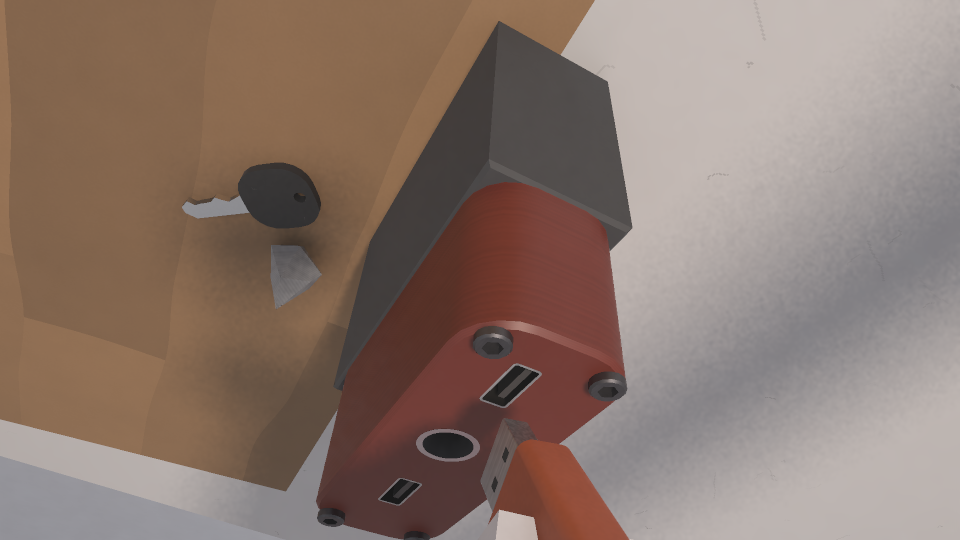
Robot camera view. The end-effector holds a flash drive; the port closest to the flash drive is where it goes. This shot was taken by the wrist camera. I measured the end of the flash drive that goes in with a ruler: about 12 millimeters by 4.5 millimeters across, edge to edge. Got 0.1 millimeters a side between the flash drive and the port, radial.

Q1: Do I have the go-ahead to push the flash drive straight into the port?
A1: Not yet. Swing the flash drive's back end 17° left and 28° to the far side, pivoting on its tip. Twist it 7° clockwise, as seen from its back end. Move the flash drive 0.8 mm right and 1.2 mm to the near side. Then push it straight in.
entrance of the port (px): (509, 386)
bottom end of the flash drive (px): (503, 451)
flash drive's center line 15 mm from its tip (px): (531, 509)
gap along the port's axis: 11.9 mm
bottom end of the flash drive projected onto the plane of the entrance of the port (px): (505, 390)
